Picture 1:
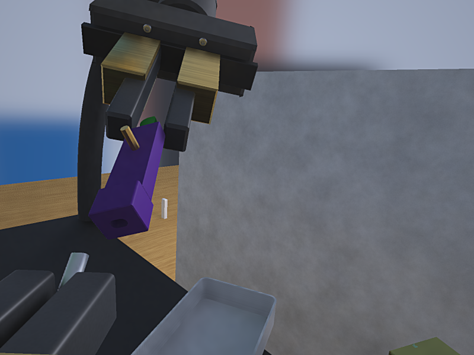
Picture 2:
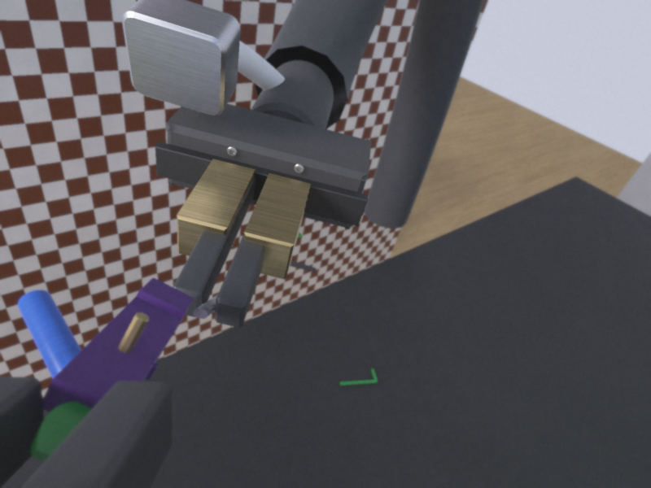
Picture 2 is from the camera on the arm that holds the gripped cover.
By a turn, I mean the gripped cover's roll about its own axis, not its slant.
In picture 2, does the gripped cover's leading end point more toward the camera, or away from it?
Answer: away
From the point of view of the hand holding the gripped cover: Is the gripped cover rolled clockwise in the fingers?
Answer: yes
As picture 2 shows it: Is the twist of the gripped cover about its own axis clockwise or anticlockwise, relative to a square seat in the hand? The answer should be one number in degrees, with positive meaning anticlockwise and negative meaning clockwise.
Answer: -28
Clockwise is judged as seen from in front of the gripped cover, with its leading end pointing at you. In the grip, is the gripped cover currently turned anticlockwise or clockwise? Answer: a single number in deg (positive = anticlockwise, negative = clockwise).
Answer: 28
